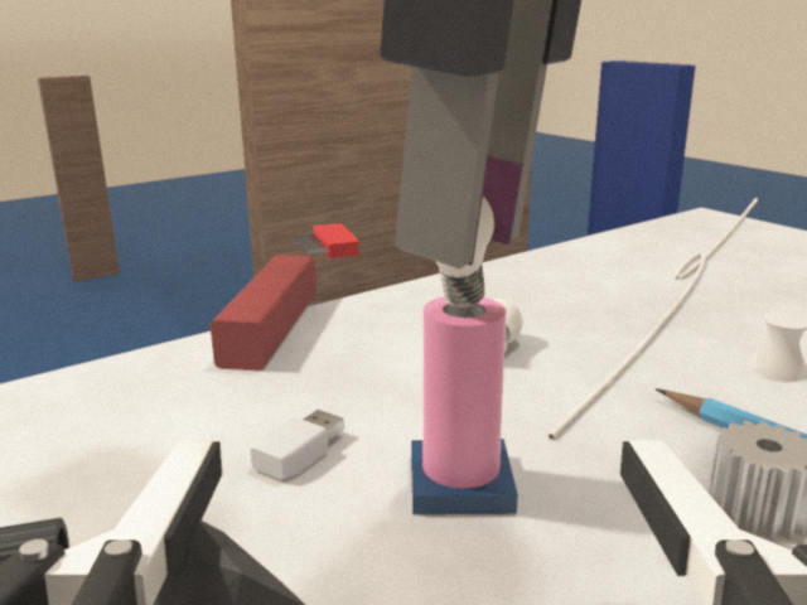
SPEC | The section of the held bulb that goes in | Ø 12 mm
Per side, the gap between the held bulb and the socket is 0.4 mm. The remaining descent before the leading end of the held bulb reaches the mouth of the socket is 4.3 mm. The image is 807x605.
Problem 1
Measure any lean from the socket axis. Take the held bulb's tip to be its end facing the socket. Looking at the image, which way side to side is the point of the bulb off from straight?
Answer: Right
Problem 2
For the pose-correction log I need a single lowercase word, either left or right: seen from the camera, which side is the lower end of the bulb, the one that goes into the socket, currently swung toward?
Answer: right
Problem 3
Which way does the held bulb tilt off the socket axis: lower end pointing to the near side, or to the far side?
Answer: Far side
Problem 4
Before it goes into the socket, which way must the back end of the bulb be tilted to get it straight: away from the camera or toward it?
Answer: The back end must be tilted 19.8° away from the camera.
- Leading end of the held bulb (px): (464, 295)
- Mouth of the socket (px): (464, 309)
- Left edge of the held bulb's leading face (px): (444, 296)
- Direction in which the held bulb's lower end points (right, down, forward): [0.16, 0.75, 0.64]
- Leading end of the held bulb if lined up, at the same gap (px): (464, 295)
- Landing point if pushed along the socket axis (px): (464, 309)
